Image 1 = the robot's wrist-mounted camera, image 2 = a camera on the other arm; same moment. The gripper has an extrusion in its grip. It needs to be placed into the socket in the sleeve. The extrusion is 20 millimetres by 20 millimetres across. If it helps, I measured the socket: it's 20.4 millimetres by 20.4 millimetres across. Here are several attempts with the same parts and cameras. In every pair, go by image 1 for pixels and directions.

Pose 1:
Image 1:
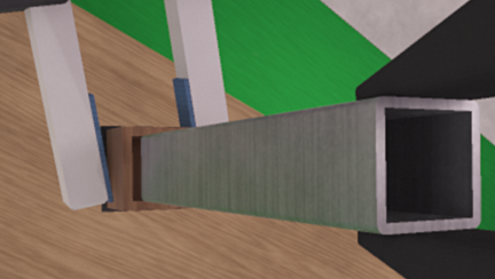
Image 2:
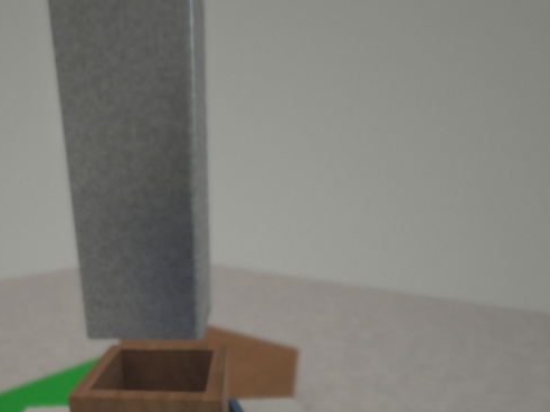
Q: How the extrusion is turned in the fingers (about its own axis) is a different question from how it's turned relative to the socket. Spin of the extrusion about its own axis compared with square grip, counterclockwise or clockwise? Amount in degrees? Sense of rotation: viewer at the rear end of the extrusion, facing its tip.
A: 0°
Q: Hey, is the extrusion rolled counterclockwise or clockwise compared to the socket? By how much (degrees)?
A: 0°
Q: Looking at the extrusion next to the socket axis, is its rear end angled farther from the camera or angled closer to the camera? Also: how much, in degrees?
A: 0°
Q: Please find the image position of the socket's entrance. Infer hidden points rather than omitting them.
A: (164, 168)
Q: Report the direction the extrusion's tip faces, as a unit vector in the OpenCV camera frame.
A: [-0.48, 0.01, 0.88]

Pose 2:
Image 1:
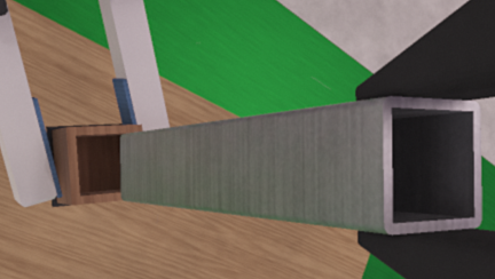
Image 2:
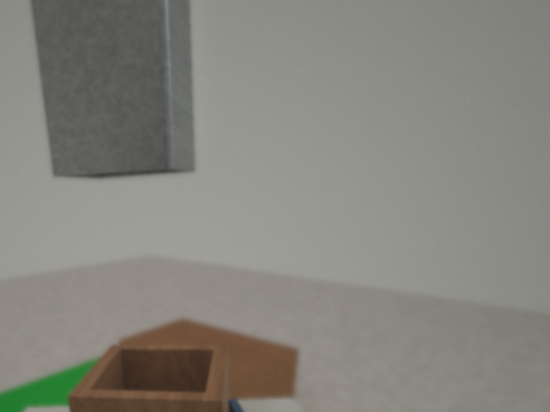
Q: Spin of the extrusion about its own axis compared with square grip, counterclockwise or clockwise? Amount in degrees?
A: 0°
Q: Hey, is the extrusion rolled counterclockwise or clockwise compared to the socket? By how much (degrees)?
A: clockwise, 3°
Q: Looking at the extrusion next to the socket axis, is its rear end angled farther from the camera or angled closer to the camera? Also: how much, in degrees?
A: 0°
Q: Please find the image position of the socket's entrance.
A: (108, 163)
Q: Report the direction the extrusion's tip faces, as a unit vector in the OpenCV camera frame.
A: [-0.53, 0.00, 0.85]

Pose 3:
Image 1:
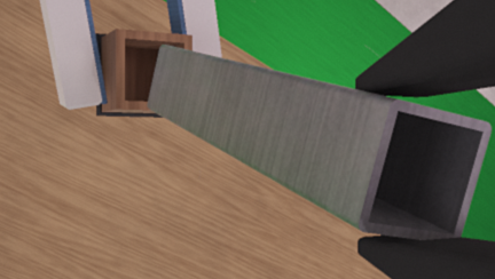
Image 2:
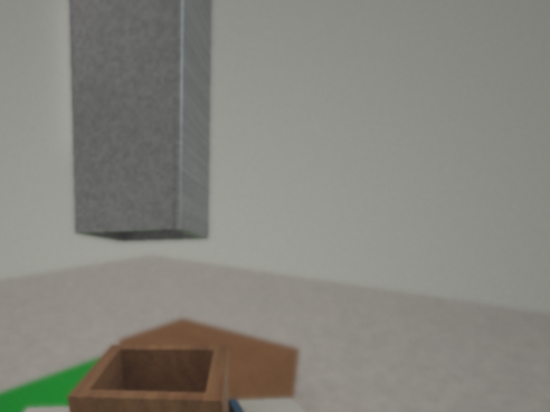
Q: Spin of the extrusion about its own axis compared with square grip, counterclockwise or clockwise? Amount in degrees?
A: clockwise, 10°
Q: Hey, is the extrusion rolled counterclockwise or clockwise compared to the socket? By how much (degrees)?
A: clockwise, 10°
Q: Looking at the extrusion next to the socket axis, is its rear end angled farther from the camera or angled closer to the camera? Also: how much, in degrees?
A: closer, 5°
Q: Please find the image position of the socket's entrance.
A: (155, 71)
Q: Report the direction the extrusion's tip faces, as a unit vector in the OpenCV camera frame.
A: [-0.44, -0.22, 0.87]

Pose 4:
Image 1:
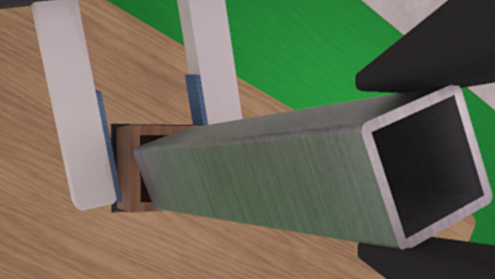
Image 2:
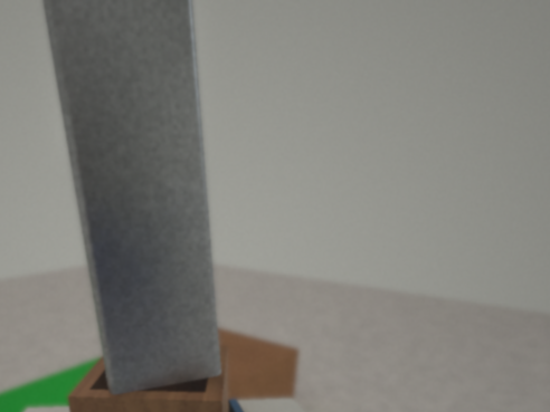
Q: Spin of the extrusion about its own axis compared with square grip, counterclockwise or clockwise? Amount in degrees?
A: counterclockwise, 21°
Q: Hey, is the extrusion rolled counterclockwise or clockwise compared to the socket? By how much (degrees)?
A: counterclockwise, 21°
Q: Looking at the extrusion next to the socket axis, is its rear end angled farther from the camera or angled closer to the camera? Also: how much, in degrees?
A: farther, 3°
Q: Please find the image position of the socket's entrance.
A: (173, 168)
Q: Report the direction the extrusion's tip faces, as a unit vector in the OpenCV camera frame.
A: [-0.48, 0.01, 0.88]

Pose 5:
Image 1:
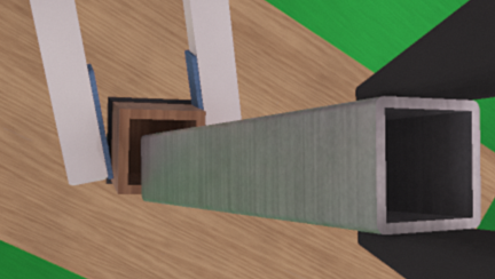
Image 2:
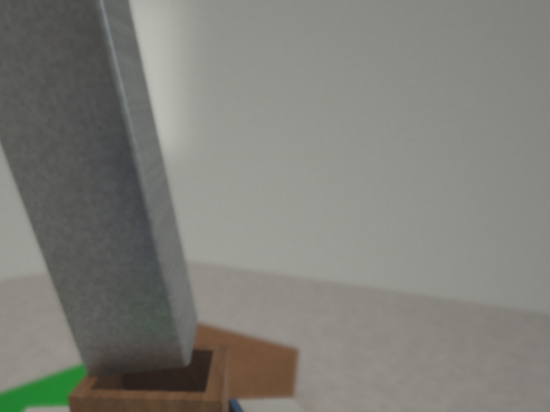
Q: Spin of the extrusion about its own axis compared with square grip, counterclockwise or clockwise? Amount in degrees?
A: 0°
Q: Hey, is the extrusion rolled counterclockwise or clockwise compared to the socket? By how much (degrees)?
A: 0°
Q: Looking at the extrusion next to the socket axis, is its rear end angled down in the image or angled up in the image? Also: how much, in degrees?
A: up, 10°
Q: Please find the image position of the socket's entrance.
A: (162, 152)
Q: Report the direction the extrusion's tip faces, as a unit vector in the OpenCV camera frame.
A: [-0.48, 0.01, 0.88]

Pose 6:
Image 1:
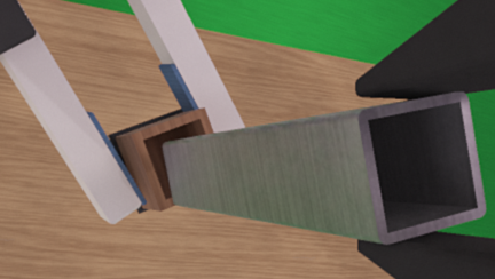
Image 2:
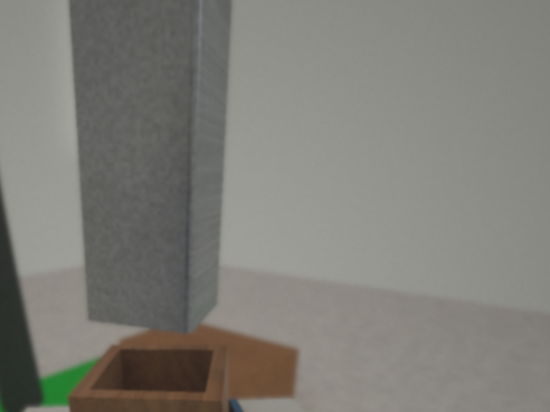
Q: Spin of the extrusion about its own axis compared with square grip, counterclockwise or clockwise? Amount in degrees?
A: counterclockwise, 11°
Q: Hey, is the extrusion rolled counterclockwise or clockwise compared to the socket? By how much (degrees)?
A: clockwise, 10°
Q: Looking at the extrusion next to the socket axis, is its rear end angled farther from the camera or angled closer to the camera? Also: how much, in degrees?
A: closer, 4°
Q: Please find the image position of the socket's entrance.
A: (183, 158)
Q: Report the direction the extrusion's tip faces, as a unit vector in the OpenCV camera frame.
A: [-0.41, 0.01, 0.91]
